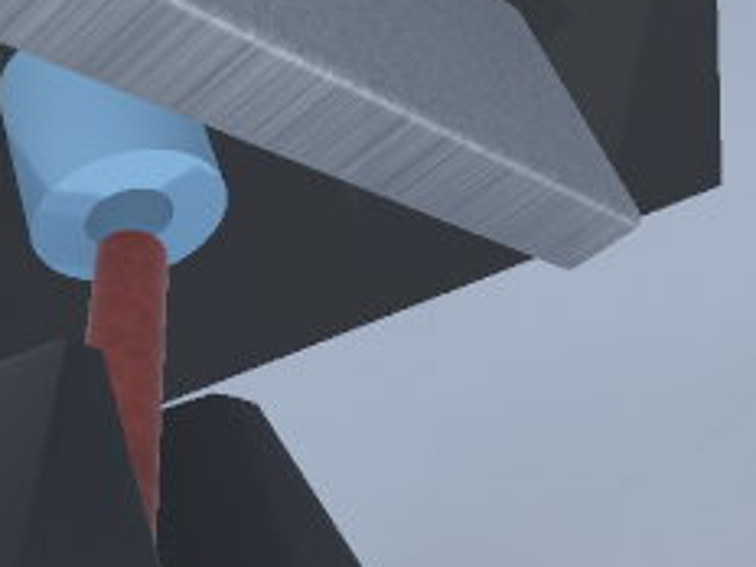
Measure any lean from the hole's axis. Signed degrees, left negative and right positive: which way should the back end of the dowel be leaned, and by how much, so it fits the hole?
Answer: +13°
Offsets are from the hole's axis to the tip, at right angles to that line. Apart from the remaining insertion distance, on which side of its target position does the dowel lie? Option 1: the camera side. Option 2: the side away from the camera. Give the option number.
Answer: 2
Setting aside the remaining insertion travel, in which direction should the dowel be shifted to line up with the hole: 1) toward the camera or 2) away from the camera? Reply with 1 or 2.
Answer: 1
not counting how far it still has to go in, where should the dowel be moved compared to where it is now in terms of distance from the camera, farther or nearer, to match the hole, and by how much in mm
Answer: nearer, 4.0 mm
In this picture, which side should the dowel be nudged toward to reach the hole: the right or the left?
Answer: It should be nudged toward the right.
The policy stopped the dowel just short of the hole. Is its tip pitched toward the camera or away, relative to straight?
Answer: Its tip is pitched away from the camera.
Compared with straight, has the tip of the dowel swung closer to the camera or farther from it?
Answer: farther
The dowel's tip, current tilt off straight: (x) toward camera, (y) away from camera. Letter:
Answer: y
